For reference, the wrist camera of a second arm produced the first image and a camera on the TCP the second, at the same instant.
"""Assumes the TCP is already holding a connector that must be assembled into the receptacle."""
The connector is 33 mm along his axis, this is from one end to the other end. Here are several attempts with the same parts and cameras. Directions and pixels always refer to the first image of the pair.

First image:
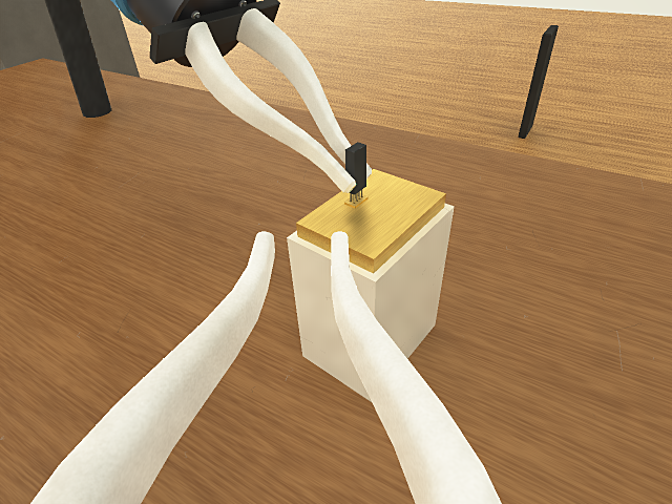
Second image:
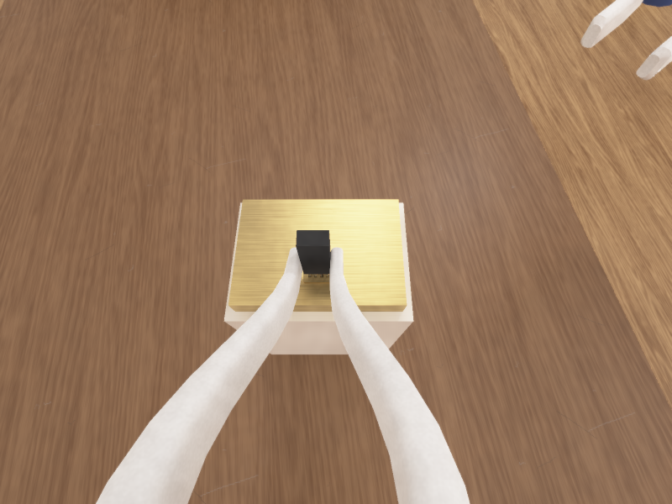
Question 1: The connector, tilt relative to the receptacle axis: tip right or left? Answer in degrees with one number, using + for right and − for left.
0
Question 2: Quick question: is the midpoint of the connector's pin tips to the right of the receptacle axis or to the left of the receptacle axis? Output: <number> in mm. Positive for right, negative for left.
0.0
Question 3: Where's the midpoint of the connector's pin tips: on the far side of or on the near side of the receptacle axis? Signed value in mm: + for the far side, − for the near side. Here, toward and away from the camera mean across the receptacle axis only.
0.0
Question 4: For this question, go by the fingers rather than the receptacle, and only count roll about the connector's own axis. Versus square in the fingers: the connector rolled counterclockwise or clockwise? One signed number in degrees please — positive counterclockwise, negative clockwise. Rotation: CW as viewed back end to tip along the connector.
0
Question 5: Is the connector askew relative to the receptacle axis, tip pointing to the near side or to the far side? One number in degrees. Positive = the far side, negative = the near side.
0
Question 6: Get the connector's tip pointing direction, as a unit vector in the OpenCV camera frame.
[0.04, 0.77, 0.64]

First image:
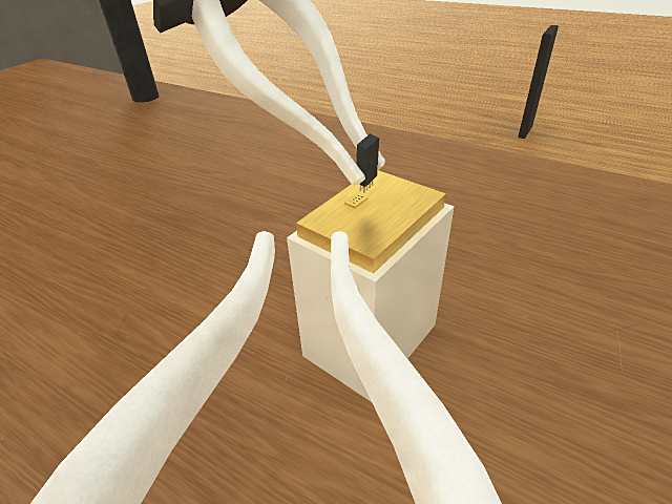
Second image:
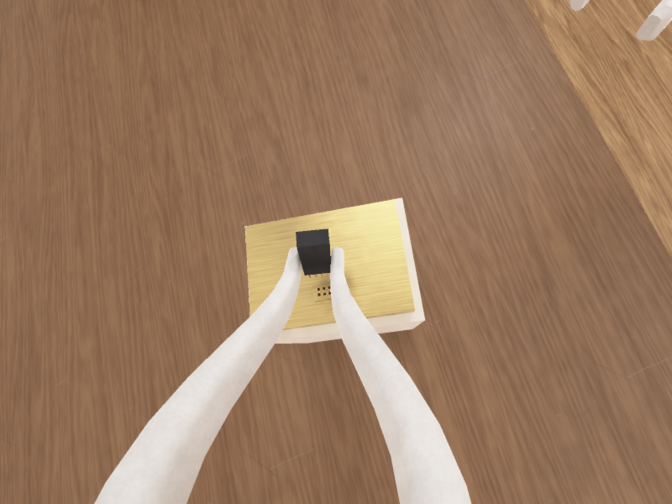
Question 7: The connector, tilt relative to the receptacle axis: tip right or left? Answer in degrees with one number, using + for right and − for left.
-1
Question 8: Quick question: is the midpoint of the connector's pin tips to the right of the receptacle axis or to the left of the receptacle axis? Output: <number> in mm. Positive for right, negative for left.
5.9
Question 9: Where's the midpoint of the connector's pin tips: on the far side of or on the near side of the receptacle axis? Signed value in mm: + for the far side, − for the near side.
-3.0
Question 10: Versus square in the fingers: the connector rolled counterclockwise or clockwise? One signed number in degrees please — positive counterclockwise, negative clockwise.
6
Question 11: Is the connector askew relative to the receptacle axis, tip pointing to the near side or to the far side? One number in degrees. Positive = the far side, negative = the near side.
13
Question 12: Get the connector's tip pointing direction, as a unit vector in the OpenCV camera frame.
[0.03, 0.61, 0.79]

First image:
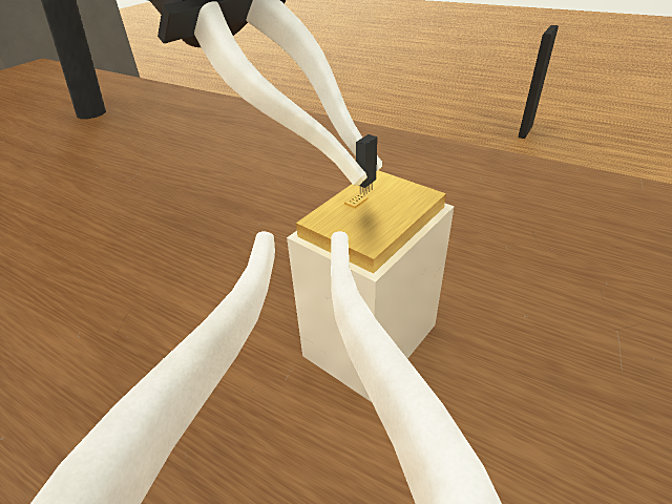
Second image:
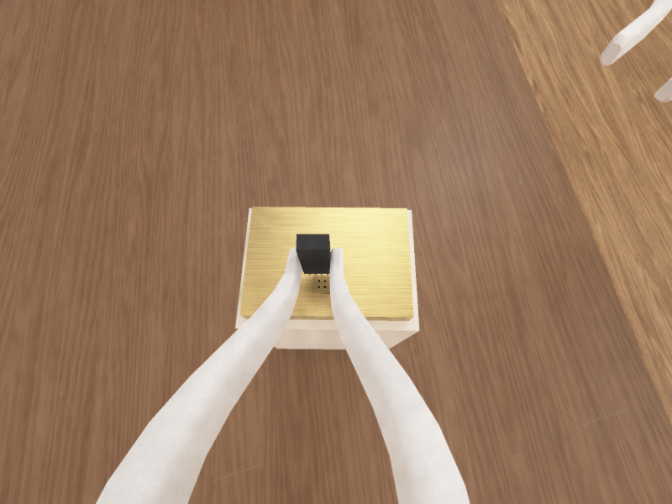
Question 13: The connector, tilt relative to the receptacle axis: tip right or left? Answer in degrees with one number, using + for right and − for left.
0
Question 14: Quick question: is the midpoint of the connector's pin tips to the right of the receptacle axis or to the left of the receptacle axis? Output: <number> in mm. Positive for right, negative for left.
5.8
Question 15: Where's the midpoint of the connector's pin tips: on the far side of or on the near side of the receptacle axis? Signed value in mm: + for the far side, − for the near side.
0.6
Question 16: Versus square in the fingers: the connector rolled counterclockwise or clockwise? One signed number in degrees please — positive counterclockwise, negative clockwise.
0
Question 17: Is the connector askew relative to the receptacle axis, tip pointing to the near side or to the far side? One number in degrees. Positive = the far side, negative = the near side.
0
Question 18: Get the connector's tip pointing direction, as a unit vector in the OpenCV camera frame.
[0.04, 0.77, 0.64]

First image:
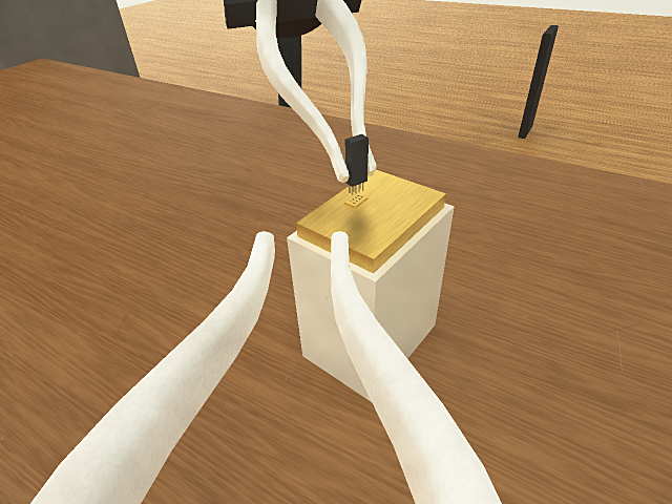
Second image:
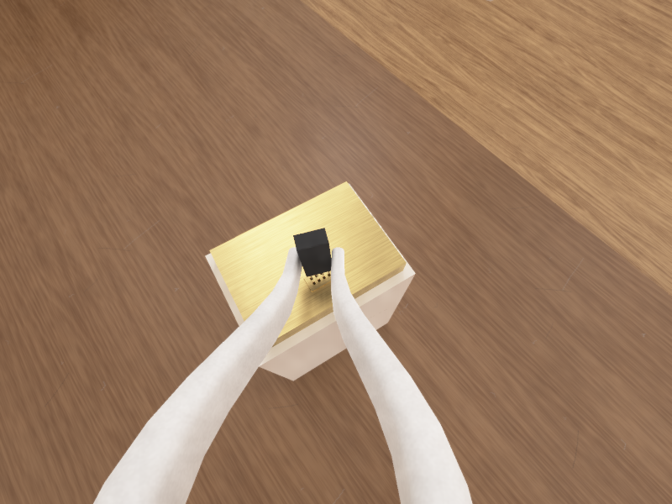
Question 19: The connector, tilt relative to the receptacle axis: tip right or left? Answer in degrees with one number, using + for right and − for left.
-1
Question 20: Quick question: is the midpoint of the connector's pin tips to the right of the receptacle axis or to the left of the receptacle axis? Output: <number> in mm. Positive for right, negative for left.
0.0
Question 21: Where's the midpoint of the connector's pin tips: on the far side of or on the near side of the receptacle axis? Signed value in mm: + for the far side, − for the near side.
-0.1
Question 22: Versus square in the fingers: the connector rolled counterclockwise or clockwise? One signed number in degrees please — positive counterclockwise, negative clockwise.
15
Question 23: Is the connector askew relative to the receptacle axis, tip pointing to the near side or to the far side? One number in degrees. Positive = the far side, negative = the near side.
-1
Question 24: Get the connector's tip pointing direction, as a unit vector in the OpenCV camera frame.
[0.02, 0.79, 0.62]

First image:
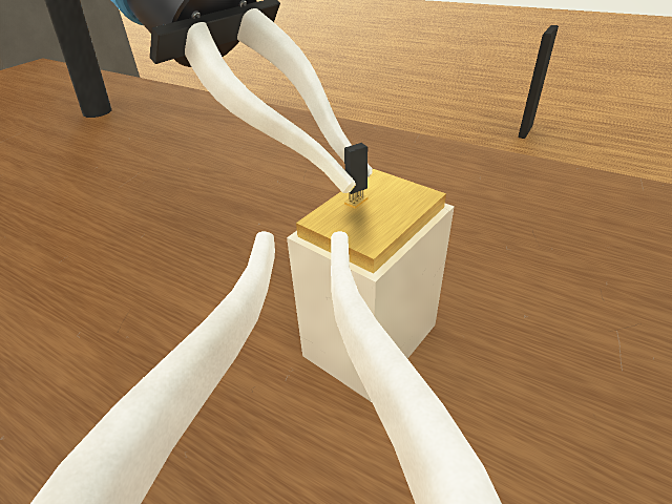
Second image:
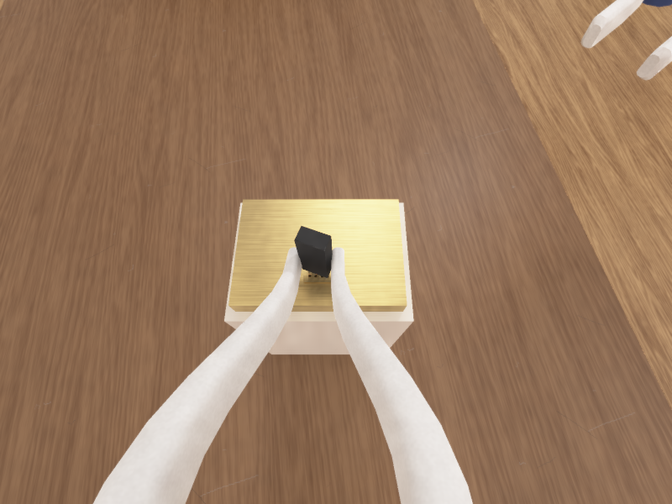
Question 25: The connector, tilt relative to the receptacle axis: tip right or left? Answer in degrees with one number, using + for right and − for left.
0
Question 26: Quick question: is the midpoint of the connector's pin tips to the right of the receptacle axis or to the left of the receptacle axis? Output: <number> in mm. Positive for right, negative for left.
0.0
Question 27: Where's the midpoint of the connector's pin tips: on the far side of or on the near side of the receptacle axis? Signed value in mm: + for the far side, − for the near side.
0.0
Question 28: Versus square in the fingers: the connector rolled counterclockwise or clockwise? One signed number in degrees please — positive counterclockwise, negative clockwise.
-21
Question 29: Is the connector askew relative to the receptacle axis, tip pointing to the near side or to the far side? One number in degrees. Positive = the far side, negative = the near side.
0
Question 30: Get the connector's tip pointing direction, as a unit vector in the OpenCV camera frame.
[0.04, 0.77, 0.64]

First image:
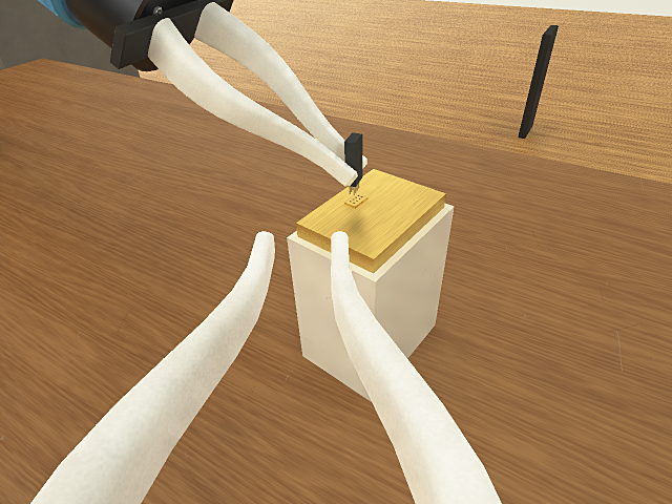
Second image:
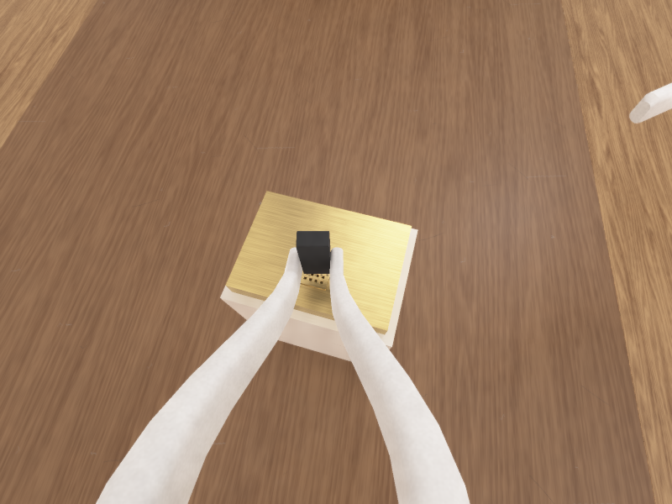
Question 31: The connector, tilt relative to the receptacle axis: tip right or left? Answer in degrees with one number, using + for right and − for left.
0
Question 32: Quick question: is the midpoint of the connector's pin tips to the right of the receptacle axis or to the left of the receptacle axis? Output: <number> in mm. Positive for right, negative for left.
-1.1
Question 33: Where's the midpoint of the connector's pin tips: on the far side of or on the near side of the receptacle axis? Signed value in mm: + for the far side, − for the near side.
-2.3
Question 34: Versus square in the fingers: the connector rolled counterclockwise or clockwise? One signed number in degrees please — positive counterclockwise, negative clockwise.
0
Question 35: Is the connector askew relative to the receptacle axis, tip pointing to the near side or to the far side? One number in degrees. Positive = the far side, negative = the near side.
0
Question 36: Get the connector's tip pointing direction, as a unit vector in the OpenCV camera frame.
[0.04, 0.77, 0.64]
